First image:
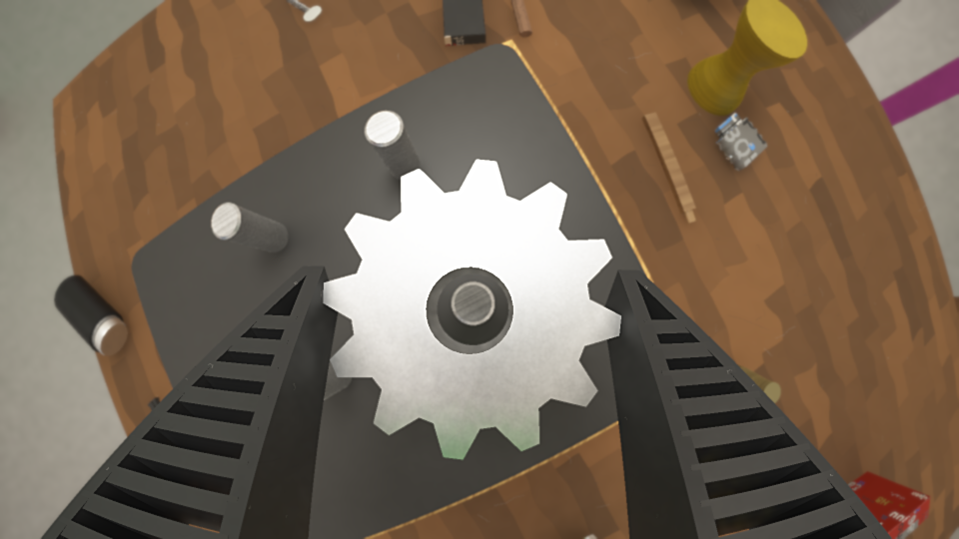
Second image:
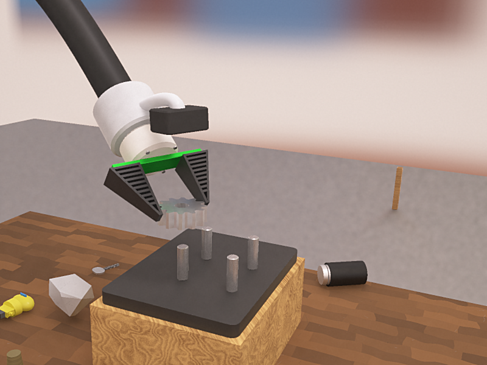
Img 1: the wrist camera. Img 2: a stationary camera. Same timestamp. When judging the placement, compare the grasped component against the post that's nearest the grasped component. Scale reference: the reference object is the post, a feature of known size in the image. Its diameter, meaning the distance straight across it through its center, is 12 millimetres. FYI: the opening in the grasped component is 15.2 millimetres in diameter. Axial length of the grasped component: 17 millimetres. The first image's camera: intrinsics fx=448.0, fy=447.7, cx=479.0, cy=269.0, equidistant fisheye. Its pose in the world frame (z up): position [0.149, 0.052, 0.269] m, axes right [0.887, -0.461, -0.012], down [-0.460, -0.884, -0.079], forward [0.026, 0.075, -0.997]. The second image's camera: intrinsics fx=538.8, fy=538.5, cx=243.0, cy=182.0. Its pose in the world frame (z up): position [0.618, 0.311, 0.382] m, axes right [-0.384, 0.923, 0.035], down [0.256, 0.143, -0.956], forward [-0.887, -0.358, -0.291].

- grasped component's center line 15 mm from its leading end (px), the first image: (469,310)
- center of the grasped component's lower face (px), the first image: (472,309)
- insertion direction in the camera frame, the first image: [0.01, 0.08, 1.00]
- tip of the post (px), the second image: (182,246)

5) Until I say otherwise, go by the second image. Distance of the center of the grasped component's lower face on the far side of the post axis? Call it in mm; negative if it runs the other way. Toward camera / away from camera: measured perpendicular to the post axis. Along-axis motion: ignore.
0.8

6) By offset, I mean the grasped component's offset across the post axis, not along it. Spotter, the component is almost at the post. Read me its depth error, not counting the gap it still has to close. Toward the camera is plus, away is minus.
-0.8 mm
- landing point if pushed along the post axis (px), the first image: (475,308)
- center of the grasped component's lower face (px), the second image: (181,220)
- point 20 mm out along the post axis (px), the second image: (182,228)
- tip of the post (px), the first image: (473,303)
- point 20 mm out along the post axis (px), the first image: (470,303)
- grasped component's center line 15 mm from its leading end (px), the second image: (181,207)
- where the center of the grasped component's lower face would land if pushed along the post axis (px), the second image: (181,245)
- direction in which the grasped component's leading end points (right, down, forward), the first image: [0.02, 0.08, 1.00]
